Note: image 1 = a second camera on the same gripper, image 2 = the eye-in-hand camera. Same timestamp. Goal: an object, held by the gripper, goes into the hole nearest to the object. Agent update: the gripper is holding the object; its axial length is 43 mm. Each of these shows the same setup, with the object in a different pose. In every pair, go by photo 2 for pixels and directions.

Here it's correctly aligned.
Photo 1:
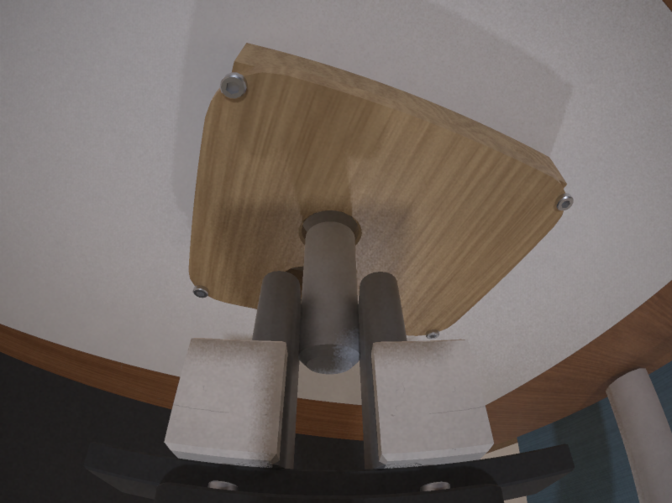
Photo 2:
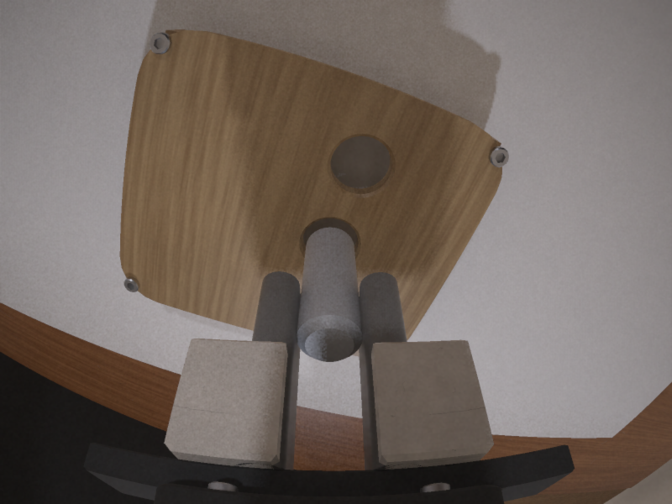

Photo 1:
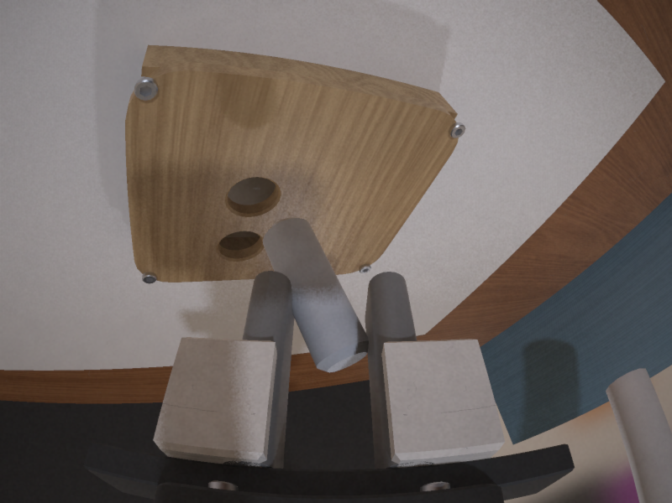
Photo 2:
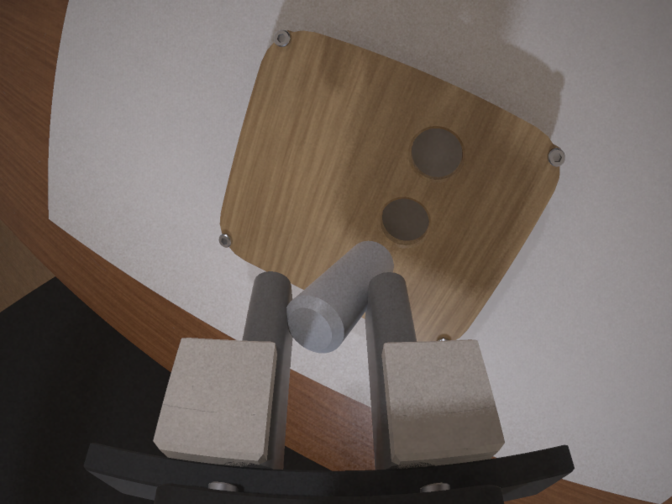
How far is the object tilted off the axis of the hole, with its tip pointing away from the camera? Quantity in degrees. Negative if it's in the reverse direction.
1

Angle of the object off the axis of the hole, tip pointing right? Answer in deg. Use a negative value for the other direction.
9
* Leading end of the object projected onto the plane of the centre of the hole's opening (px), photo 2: (383, 236)

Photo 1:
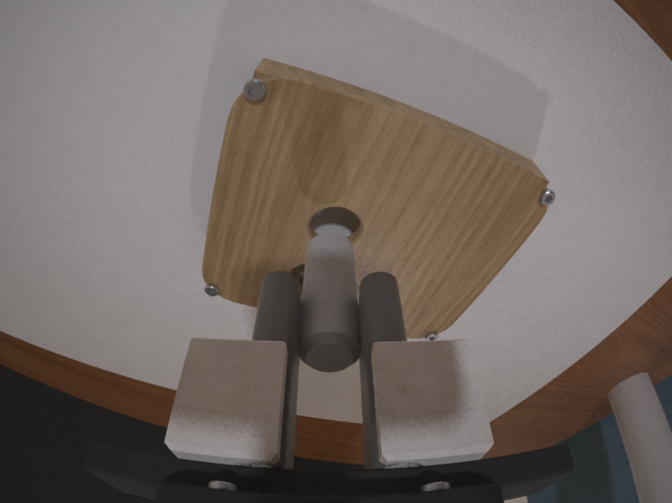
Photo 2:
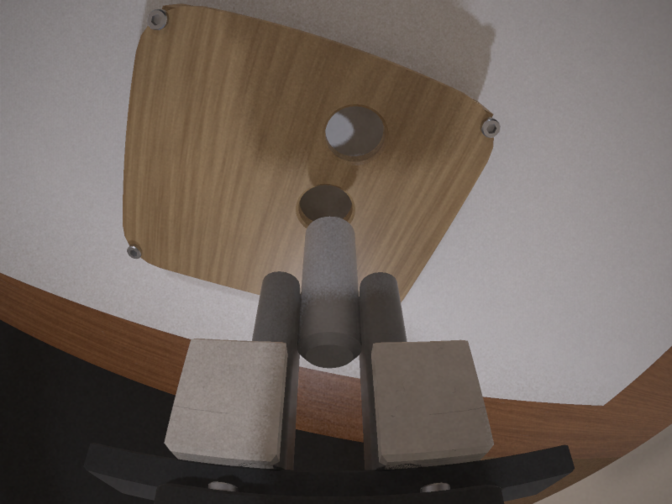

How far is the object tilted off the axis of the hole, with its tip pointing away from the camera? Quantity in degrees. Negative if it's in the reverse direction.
-6

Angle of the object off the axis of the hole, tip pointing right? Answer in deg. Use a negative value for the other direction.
0
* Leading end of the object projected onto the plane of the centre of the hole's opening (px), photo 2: (330, 212)

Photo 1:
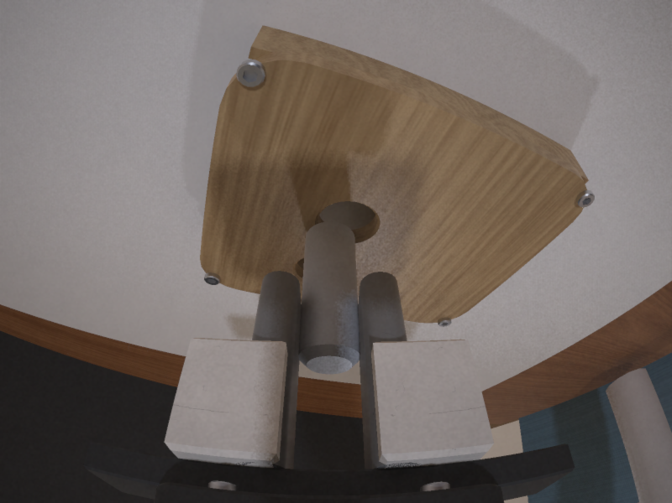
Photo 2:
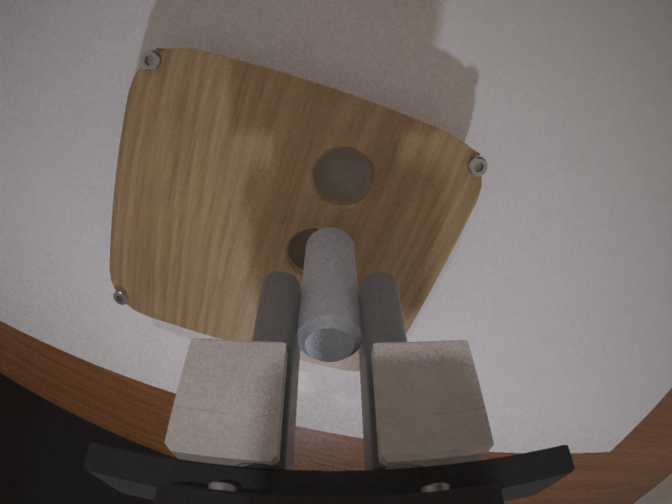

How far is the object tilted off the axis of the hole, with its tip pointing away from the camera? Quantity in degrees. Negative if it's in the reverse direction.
-4

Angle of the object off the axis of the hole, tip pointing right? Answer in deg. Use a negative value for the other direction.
1
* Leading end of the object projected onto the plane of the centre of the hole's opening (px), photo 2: (330, 244)
